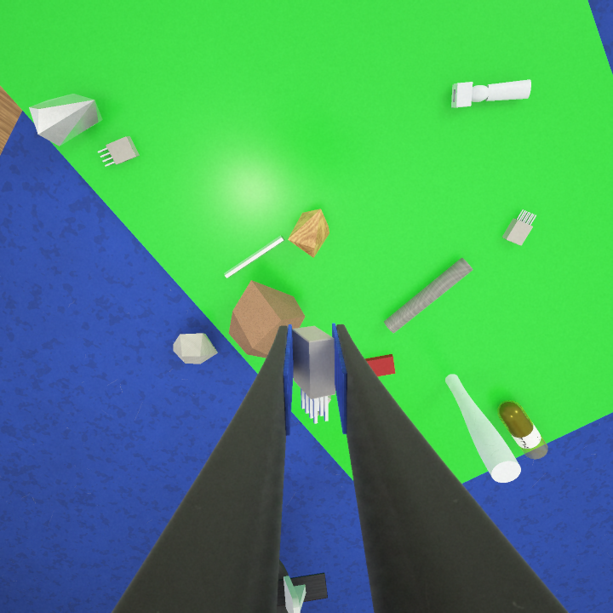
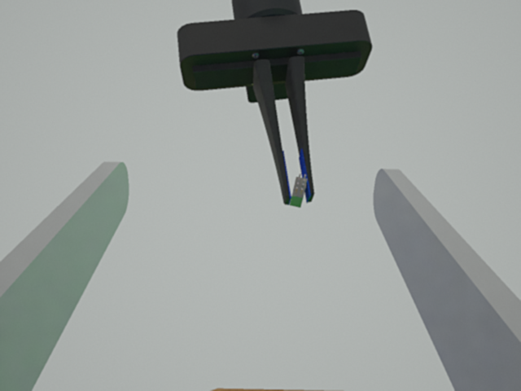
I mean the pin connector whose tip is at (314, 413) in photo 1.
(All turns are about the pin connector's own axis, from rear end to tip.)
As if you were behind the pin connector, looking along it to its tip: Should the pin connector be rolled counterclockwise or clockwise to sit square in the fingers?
Clockwise

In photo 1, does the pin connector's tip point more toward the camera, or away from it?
Away

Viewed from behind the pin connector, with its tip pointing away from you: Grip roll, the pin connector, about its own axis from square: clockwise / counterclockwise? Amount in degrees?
Counterclockwise, 21°

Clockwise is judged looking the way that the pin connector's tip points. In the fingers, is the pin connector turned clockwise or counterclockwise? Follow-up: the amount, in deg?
Counterclockwise, 21°
